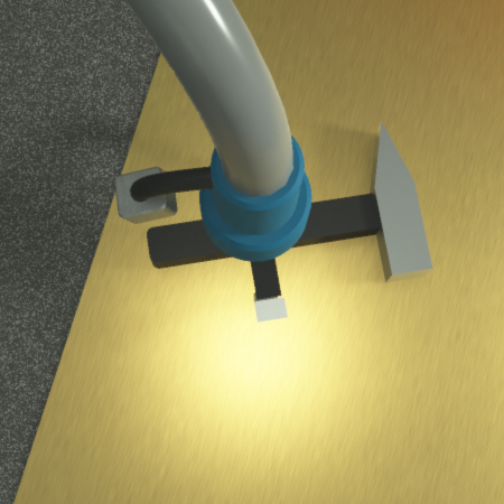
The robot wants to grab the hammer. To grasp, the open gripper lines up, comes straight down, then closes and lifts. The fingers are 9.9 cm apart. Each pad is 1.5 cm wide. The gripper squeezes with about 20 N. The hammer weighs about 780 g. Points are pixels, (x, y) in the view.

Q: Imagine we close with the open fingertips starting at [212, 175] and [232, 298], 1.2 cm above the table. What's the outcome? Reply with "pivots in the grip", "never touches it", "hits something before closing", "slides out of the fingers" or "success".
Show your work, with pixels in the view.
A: Way in: clear.
The fingers overlap it by 1.2 cm from their tips.
Width at the pads: 2.7 cm
Once gripped, the pads press on it head-on.
Weight: about 780 g
Center of mass: [384, 216], 12.6 cm horizontally from the middle of where it's gripped
That's more twist than the pads can resist.
Answer: pivots in the grip
